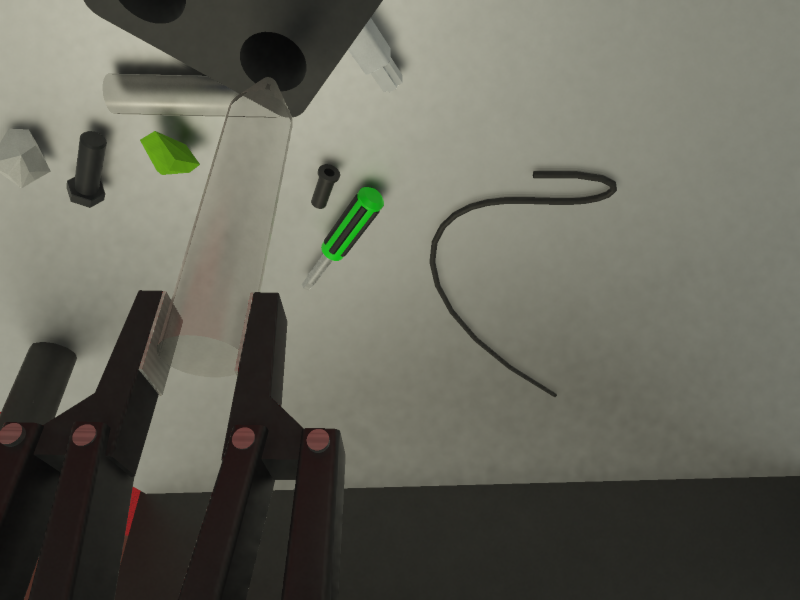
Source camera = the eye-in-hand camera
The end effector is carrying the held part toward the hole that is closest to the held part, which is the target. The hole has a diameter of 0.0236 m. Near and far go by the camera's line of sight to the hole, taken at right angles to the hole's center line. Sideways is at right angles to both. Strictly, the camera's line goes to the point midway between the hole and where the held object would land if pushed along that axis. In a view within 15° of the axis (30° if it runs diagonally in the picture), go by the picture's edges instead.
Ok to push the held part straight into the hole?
Yes. It's lined up and straight, so guide it straight in.
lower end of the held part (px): (269,83)
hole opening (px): (273,63)
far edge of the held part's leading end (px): (267,89)
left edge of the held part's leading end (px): (261,81)
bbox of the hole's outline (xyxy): [239, 31, 306, 91]
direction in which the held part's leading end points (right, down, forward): [0.02, -0.82, 0.57]
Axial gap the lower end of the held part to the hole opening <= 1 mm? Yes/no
no
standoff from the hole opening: 13 mm
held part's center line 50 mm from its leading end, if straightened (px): (243,187)
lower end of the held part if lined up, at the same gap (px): (267,85)
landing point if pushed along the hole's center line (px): (274,61)
